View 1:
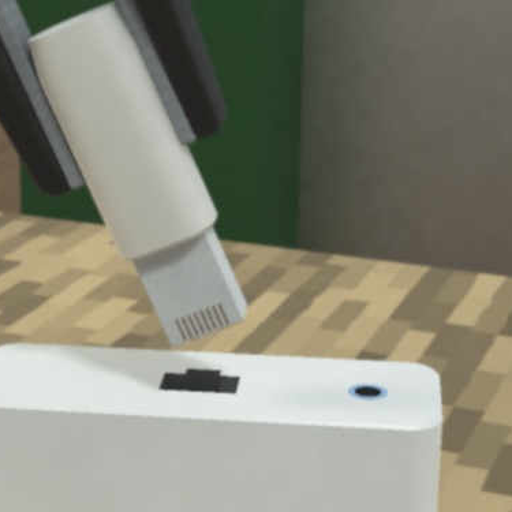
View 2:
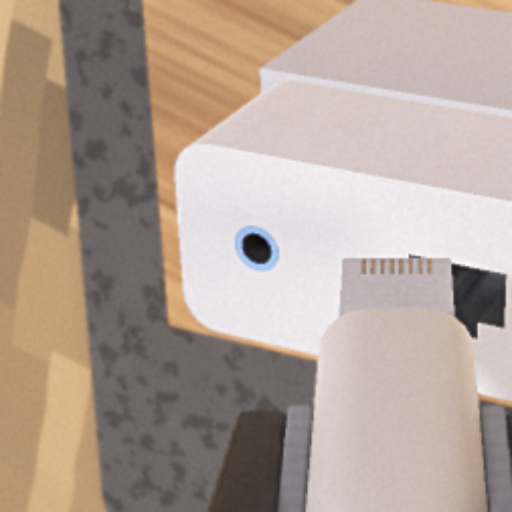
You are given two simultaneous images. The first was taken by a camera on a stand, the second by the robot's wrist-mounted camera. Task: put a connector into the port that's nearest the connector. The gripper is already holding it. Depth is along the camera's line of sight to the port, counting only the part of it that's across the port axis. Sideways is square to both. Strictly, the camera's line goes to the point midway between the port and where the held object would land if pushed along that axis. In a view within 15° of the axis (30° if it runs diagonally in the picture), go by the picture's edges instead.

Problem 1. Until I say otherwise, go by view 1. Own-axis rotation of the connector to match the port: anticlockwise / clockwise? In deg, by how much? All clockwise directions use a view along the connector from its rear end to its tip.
0°

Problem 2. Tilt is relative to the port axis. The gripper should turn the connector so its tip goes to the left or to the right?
So the tip goes to the left.

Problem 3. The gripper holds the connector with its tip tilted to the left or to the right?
The tip is tilted to the right.

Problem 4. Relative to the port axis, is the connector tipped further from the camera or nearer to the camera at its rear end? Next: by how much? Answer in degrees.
2° further

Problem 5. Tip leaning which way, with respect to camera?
Toward the camera.

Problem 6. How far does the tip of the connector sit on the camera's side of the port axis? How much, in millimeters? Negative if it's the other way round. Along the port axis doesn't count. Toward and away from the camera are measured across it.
7

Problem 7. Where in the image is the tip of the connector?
(210, 327)

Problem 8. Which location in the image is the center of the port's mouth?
(199, 383)

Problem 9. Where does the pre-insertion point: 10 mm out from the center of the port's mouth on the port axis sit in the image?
(200, 323)

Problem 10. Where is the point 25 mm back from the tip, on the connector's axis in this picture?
(143, 178)

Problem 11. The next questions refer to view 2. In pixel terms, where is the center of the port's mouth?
(456, 291)

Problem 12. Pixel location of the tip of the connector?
(396, 284)

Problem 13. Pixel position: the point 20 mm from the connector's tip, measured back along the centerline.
(396, 382)

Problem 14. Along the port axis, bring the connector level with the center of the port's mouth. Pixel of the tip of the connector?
(438, 237)

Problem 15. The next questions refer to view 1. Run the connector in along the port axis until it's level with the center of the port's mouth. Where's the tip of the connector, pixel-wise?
(209, 400)

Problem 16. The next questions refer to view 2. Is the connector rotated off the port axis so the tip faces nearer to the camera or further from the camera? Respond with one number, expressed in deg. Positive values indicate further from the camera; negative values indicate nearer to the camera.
15

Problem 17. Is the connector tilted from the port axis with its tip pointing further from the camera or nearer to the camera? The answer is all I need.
further

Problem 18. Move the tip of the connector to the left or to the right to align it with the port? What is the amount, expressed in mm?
6 mm right

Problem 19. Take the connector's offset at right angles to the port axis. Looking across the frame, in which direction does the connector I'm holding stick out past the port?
To the left.
